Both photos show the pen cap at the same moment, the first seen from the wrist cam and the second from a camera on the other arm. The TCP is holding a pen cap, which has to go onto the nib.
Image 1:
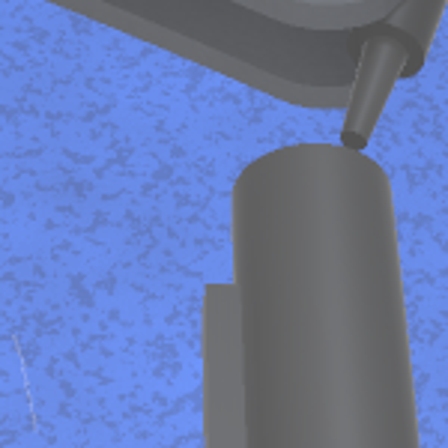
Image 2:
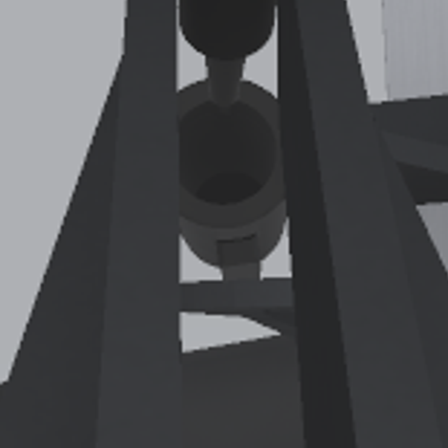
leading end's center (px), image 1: (311, 194)
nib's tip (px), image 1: (353, 140)
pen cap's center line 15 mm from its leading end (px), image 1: (322, 352)
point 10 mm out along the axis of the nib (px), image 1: (319, 236)
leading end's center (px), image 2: (223, 151)
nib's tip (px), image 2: (223, 94)
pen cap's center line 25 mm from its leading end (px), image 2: (228, 189)
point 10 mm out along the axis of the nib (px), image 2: (221, 154)
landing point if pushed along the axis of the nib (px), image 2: (224, 112)
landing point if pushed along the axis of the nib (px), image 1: (332, 136)
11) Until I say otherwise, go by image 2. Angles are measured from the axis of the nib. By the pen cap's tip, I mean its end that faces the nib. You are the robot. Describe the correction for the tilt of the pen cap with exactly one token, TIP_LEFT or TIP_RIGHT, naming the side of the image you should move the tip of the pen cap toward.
TIP_RIGHT
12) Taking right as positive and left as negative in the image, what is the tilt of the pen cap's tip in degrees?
-2°
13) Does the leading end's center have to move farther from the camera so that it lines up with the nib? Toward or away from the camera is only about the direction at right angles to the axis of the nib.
yes
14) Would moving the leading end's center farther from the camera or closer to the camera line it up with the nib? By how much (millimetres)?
2 mm farther
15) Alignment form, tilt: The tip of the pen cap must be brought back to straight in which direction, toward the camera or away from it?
The tip must be brought back 19° away from the camera.
